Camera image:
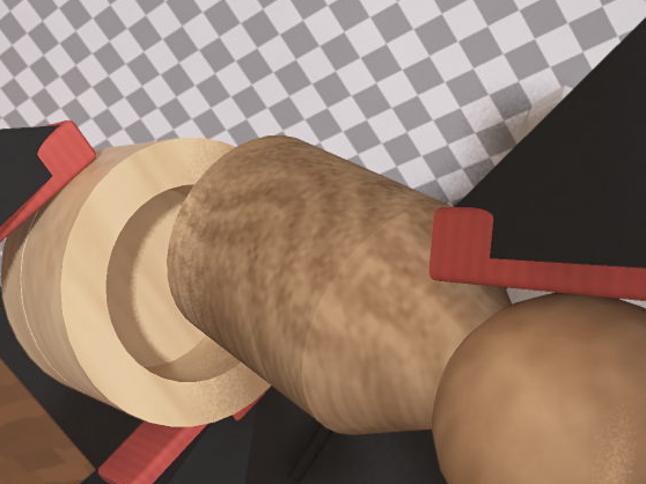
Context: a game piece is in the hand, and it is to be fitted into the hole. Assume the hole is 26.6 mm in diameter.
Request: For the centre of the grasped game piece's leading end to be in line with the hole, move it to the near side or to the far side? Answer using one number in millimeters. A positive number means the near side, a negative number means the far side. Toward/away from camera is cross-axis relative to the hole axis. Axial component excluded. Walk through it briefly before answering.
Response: Leading end at (254, 238), hole at (196, 284)
Gap along the axis ≈ 15.5 mm
Pushed straight in, it lands at (189, 234)
Its miss has a component of 12.2 px to the near side
Scale that way ≈ 6.51 px/mm
Offset = 12.2 / 6.51 = 1.9 mm
Answer: -1.9
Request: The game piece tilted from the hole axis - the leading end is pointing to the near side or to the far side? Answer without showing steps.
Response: Near side
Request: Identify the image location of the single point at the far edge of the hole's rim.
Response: (277, 291)
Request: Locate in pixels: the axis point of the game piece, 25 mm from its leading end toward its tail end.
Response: (408, 329)
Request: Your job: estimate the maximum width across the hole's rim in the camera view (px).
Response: 198
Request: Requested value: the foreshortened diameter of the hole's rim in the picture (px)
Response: 170
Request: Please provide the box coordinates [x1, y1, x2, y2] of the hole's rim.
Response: [105, 184, 277, 381]
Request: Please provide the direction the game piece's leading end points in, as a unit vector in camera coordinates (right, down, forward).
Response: [-0.55, -0.42, 0.72]
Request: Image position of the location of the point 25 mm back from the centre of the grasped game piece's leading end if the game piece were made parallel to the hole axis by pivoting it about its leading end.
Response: (402, 246)
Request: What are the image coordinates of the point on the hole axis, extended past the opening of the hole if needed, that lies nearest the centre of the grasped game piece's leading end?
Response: (261, 294)
